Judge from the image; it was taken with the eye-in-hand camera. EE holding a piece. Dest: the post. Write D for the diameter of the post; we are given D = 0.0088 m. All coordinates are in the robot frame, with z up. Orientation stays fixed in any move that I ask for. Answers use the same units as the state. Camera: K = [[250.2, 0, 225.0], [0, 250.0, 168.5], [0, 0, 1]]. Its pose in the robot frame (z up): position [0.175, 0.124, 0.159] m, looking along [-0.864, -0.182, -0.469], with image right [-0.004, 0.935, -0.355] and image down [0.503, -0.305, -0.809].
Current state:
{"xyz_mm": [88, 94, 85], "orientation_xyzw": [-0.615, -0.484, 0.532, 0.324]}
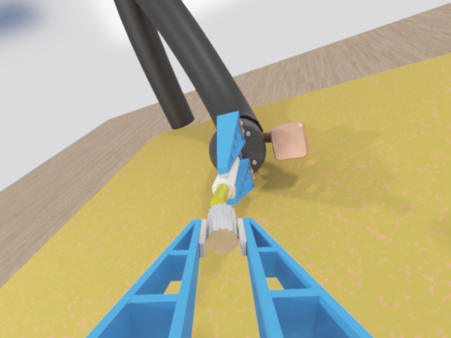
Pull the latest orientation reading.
[-0.615, -0.484, 0.532, 0.324]
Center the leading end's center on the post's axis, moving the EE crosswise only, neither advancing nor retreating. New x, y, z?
[88, 89, 85]
